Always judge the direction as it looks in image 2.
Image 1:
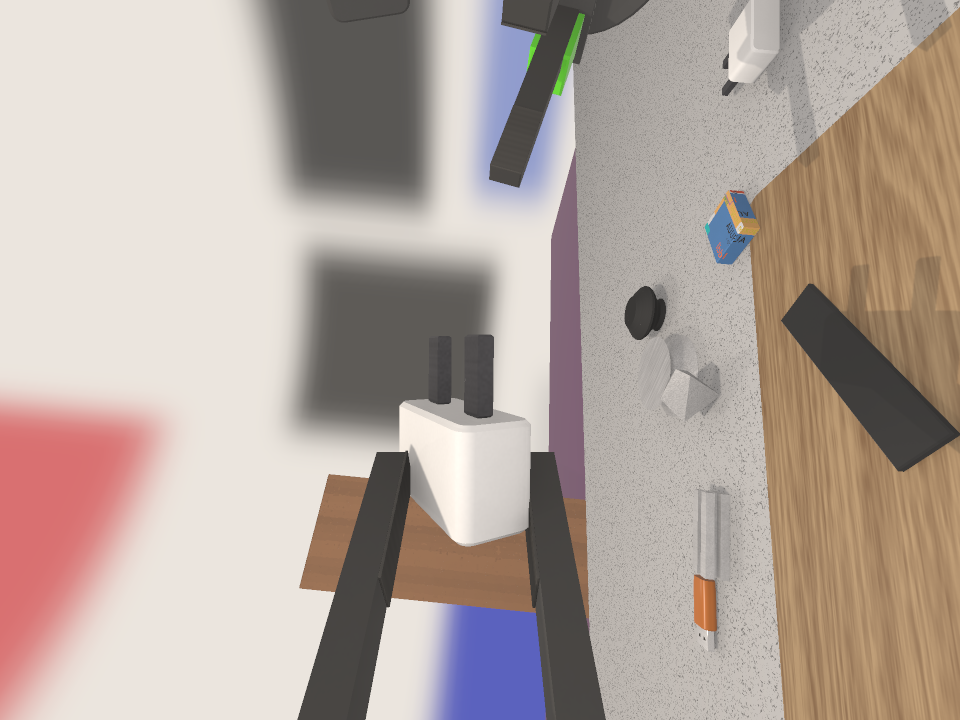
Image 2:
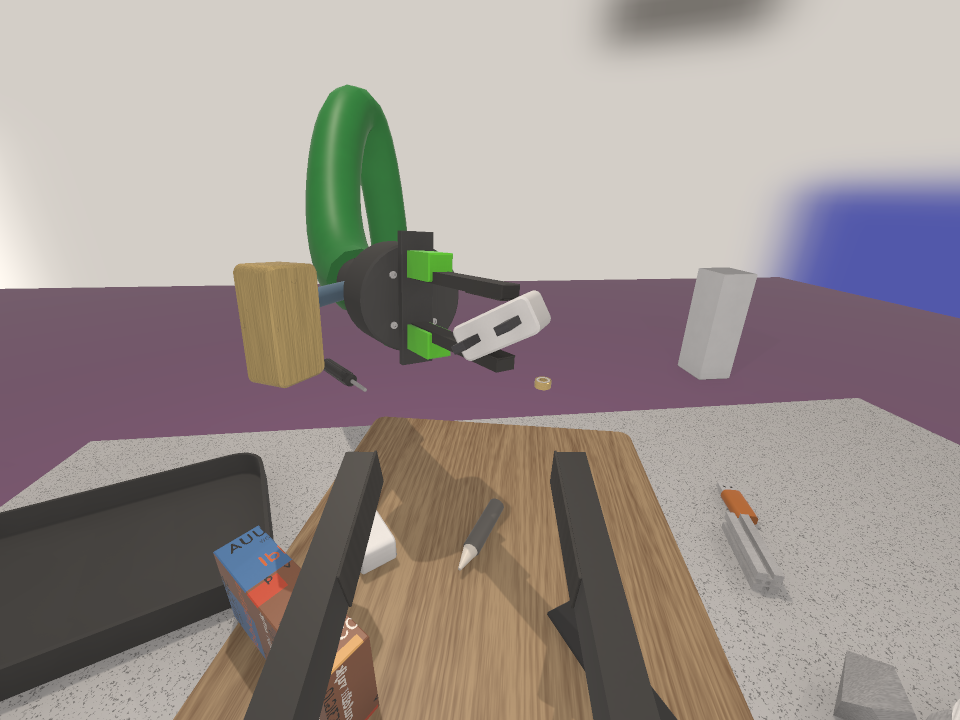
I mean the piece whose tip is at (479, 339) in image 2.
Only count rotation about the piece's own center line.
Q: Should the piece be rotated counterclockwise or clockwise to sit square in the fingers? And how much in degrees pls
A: clockwise, 30°
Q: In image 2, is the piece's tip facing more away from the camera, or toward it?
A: toward
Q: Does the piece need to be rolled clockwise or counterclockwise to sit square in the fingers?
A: clockwise
